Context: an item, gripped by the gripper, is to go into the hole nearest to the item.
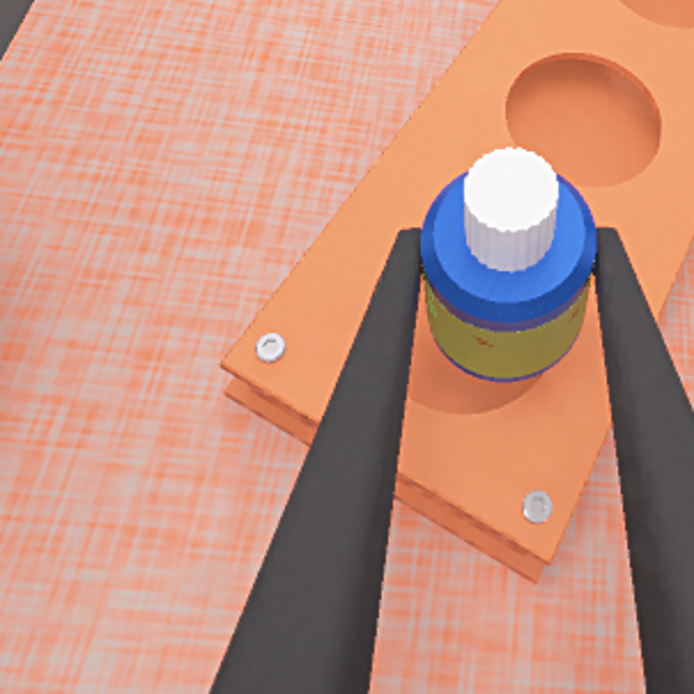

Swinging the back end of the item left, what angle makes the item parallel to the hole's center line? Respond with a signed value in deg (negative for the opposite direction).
-7
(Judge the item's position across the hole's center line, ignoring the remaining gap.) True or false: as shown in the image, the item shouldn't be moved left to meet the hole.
False
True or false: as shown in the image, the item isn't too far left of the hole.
True
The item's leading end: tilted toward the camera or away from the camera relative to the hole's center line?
Away
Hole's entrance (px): (466, 314)
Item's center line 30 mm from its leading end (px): (510, 218)
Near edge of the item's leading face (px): (487, 372)
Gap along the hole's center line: 7 mm
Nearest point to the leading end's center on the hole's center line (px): (471, 296)
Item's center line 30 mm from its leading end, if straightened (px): (537, 219)
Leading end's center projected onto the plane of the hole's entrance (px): (500, 325)
